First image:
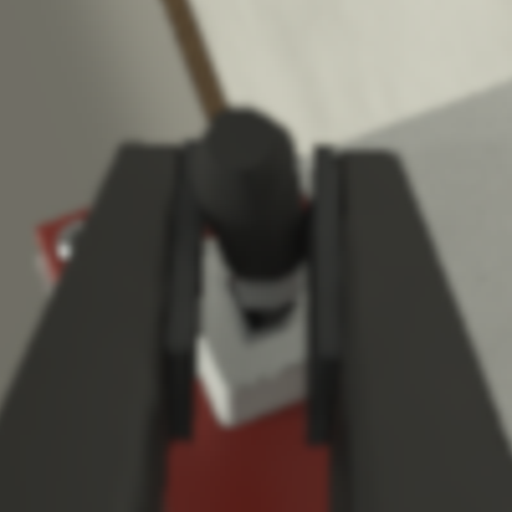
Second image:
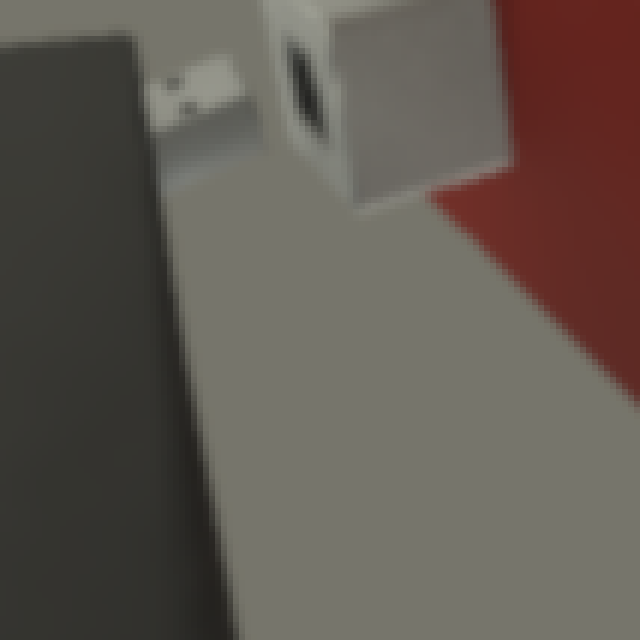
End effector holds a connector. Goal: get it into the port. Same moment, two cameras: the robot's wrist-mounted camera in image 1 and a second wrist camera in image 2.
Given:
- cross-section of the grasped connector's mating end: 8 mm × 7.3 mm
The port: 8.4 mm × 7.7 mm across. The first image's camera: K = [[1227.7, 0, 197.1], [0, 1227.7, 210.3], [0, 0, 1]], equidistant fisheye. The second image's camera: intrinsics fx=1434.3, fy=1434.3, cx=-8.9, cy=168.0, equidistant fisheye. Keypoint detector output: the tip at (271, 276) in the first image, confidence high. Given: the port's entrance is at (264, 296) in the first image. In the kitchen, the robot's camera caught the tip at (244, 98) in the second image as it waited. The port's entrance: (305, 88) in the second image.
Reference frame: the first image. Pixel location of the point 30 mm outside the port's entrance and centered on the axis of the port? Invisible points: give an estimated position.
(271, 191)
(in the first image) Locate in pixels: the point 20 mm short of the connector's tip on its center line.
(257, 214)
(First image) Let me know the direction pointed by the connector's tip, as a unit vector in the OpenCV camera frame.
[0.13, 0.38, 0.91]
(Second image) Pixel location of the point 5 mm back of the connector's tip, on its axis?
(195, 118)
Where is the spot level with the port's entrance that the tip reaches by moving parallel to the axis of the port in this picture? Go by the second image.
(303, 80)
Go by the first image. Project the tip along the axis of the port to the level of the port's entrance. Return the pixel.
(270, 294)
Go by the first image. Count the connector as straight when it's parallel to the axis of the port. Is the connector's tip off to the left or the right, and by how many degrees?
The right, 6°
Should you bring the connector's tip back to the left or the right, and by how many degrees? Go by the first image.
The left, 6°
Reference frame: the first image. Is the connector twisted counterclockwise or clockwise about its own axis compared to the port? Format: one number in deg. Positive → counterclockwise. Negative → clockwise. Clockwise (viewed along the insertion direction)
-25
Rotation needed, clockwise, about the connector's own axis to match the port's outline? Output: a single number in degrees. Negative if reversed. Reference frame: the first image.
-25
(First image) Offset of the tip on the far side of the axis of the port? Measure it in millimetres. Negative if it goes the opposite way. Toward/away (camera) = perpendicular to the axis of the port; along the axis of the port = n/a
0.4
